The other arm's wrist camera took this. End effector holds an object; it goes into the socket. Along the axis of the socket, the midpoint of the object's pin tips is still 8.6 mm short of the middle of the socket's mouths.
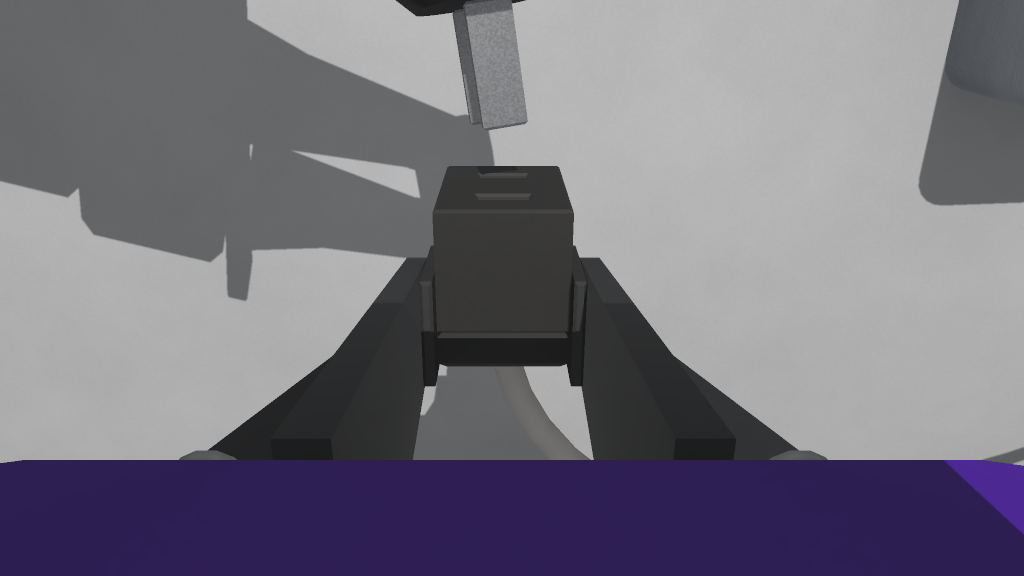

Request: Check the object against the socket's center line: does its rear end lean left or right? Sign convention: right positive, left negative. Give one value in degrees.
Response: -8

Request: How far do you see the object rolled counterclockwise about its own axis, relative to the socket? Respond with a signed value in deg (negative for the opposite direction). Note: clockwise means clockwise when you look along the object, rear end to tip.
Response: 11

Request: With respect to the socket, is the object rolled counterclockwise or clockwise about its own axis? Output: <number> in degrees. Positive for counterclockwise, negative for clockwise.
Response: 11

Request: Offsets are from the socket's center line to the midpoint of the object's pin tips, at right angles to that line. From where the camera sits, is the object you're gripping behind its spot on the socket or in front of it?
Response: Behind

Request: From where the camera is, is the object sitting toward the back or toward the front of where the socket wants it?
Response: back

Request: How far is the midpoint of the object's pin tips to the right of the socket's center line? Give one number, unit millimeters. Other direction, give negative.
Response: -0.8

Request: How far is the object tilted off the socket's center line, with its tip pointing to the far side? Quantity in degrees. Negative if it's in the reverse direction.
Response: -5

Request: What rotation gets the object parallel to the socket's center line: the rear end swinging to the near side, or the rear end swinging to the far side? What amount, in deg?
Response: Near side, 5 degrees

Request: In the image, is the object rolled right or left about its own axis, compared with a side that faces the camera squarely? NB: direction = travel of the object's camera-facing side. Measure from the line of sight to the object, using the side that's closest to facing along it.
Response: Right

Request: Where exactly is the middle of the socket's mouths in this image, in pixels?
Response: (503, 185)

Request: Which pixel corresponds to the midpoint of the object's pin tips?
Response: (497, 124)

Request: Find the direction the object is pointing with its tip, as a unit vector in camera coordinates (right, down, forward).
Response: [0.15, 0.94, 0.31]

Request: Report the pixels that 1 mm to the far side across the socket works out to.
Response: 1.7

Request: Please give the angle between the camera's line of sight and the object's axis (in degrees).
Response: 85 degrees

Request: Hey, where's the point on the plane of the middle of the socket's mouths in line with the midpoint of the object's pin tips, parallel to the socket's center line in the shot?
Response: (497, 181)

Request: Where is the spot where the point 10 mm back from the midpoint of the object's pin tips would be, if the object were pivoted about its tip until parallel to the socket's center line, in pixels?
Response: (497, 53)
